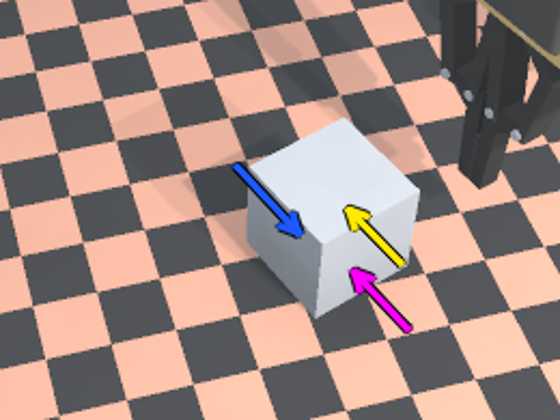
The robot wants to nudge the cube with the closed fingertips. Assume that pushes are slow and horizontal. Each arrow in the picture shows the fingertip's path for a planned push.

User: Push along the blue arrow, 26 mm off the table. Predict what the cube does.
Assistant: It slides, and turns counterclockwise by about 35° (seen from above).
